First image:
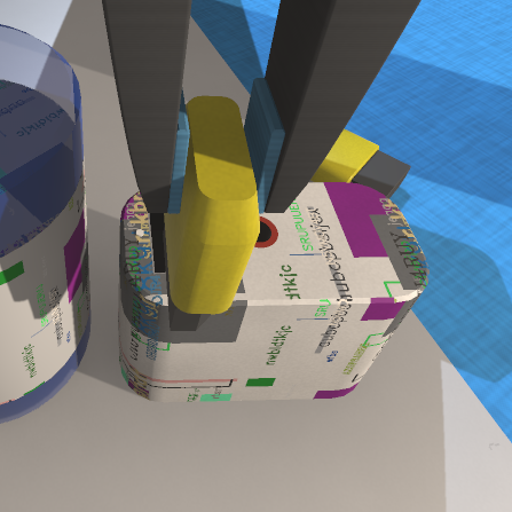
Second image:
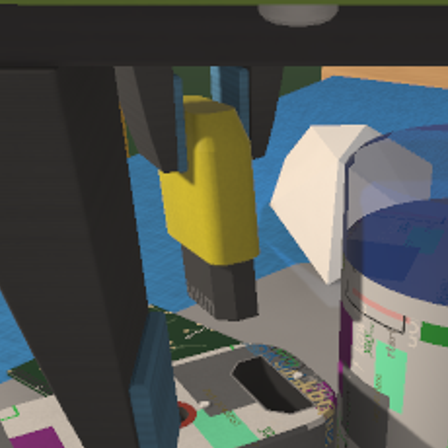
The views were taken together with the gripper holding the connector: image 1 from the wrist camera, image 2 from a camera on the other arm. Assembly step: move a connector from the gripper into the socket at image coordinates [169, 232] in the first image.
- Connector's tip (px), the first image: [186, 280]
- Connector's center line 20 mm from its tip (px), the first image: [199, 225]
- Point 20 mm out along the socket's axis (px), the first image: [175, 177]
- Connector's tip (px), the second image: [219, 303]
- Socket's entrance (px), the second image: [267, 385]
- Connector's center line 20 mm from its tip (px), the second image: [208, 215]
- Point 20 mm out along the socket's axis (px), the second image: [265, 300]
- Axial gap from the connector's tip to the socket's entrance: 10.5 mm
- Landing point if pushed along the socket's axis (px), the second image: [221, 344]
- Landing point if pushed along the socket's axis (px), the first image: [181, 306]
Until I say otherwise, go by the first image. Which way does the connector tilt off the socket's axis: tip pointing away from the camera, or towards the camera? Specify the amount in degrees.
4° away
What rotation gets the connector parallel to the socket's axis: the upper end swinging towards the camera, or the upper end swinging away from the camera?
Away
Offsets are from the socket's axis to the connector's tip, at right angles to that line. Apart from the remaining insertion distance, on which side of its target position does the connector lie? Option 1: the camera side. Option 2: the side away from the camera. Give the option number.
1
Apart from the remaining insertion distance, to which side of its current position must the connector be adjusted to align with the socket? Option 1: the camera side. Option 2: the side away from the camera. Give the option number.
2
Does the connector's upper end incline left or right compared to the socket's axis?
Right
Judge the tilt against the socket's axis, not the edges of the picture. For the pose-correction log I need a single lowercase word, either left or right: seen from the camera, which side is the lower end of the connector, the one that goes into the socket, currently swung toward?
left
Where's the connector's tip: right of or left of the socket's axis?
Right
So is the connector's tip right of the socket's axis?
Yes
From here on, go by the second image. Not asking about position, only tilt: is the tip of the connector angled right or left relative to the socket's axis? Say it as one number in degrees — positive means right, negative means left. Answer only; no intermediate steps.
3
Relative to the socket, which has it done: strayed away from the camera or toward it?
away
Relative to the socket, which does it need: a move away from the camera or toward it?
toward
